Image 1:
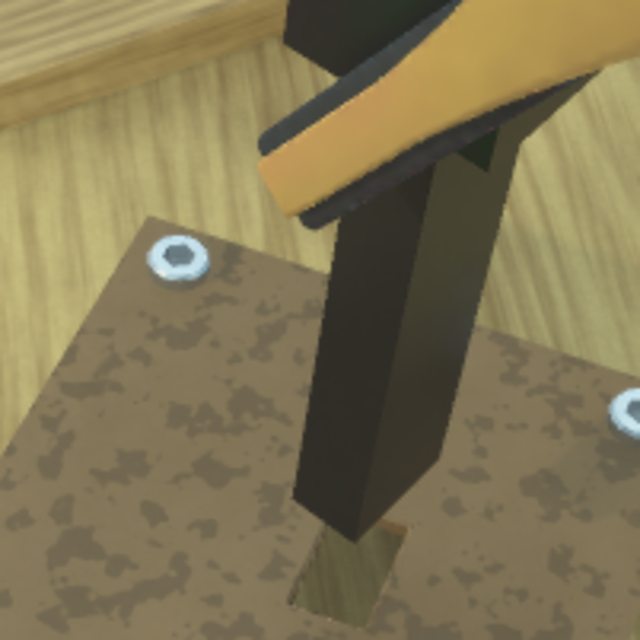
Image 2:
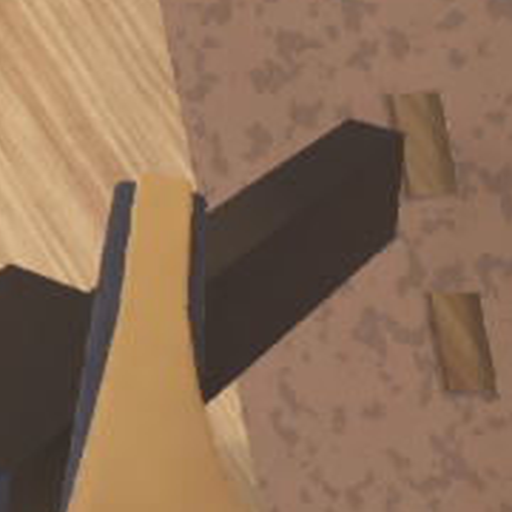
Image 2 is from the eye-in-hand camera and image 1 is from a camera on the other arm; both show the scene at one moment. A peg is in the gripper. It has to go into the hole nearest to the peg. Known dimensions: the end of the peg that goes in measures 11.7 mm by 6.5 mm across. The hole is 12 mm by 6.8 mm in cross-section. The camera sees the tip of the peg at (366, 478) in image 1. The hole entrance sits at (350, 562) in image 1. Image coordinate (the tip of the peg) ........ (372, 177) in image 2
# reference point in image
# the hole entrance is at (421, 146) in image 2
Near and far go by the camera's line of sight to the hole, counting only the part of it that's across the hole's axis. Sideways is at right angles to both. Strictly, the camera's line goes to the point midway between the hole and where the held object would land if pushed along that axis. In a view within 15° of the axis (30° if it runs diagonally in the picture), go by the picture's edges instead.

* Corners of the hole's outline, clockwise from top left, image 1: (338, 500), (409, 525), (364, 628), (290, 601)
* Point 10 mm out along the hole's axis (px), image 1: (363, 493)
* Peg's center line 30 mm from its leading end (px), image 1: (418, 236)
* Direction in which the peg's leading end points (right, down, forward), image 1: [-0.07, 0.59, 0.80]
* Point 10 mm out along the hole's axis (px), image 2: (380, 172)
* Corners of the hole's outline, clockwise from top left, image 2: (384, 96), (438, 92), (458, 197), (404, 198)
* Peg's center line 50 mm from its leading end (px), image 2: (82, 401)
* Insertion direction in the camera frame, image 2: [0.55, -0.14, 0.82]
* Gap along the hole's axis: 11.9 mm
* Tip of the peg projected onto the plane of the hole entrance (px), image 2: (421, 145)
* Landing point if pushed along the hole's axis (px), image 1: (351, 562)

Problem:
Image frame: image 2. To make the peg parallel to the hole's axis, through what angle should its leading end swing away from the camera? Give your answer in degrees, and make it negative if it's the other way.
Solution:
0

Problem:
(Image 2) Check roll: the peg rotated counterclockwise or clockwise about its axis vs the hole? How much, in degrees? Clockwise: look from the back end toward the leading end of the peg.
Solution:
Clockwise, 18°

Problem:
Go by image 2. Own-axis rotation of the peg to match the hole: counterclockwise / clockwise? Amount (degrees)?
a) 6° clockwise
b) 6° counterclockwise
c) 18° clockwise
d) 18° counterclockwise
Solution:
d

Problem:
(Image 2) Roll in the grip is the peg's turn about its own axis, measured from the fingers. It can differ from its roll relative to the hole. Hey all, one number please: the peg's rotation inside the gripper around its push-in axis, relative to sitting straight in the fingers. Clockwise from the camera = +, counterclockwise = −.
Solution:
-9°

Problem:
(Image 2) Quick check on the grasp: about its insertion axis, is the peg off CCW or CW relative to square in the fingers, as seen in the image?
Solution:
CCW

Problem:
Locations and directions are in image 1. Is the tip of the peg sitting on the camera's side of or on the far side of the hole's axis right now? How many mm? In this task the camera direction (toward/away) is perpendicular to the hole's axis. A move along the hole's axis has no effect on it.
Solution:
Far side, 0.1 mm
